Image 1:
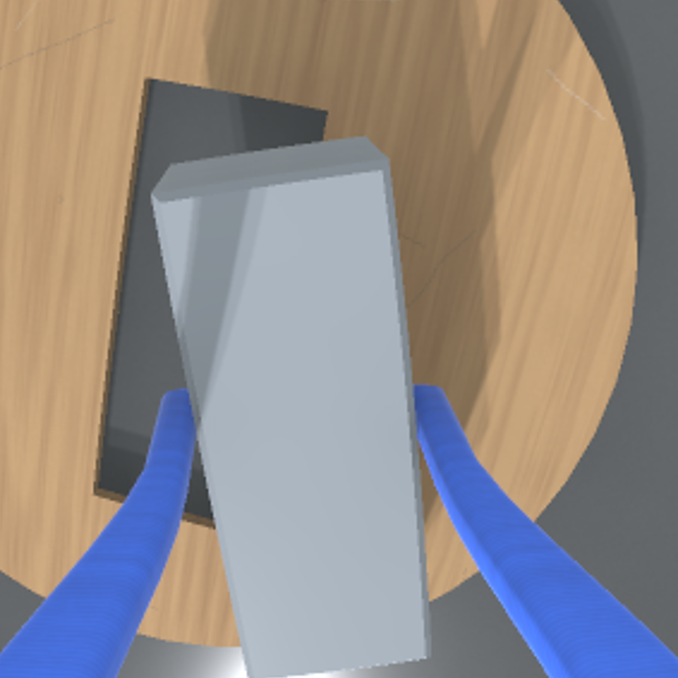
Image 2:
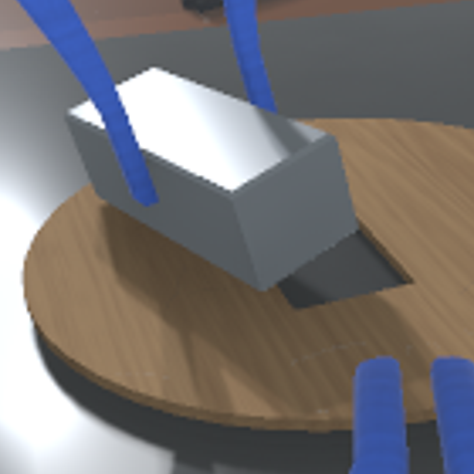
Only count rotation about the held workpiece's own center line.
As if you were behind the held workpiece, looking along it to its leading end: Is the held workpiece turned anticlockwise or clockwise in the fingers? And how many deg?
Anticlockwise, 8 degrees
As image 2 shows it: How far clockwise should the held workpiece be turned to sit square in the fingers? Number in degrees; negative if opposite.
8
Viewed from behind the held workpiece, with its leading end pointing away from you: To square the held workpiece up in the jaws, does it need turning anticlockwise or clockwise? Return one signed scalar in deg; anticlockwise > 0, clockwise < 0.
-8
